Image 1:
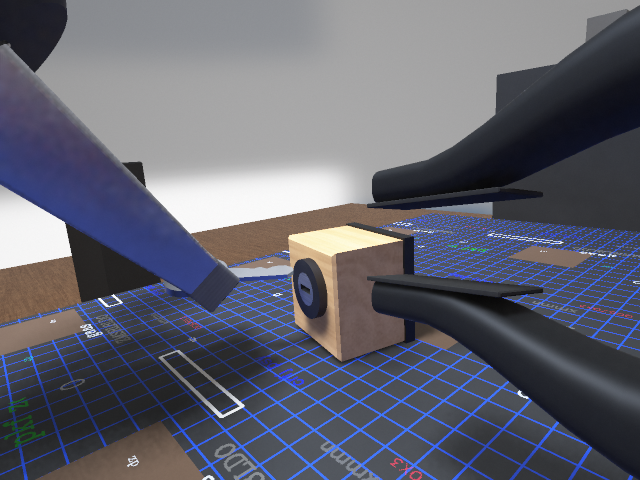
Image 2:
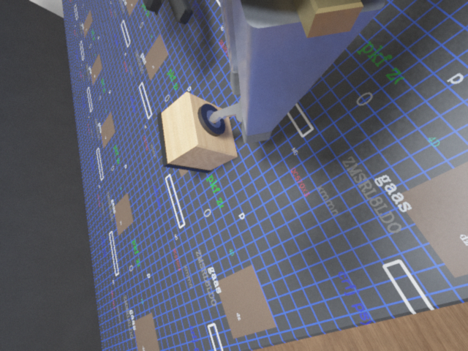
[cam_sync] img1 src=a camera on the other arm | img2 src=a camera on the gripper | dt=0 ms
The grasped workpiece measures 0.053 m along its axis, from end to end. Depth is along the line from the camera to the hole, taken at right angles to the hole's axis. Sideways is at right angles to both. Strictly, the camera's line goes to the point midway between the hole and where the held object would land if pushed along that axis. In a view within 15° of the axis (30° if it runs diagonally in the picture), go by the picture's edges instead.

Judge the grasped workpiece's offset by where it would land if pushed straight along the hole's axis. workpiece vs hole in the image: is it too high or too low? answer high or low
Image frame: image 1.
high

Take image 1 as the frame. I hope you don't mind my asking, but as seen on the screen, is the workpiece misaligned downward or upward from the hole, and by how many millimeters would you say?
Upward, 9 mm

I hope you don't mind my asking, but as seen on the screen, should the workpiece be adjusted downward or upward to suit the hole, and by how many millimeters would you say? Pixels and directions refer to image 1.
Downward, 9 mm

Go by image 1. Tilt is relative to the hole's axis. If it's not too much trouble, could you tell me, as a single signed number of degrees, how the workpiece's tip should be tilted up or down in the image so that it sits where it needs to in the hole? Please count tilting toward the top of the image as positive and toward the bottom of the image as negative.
+9°

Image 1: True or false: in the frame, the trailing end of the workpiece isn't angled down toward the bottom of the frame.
True

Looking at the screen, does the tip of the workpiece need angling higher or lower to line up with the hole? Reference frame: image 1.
Higher

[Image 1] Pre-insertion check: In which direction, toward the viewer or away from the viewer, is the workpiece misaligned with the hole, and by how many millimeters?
Away from the viewer, 2 mm

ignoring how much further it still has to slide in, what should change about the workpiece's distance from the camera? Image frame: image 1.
make it closer

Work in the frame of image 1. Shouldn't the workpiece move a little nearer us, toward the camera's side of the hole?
Yes

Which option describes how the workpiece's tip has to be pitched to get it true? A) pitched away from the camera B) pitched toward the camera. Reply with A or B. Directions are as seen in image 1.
A

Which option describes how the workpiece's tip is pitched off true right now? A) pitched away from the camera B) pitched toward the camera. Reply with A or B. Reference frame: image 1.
B

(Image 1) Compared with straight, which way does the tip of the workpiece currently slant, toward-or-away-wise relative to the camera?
Toward the camera
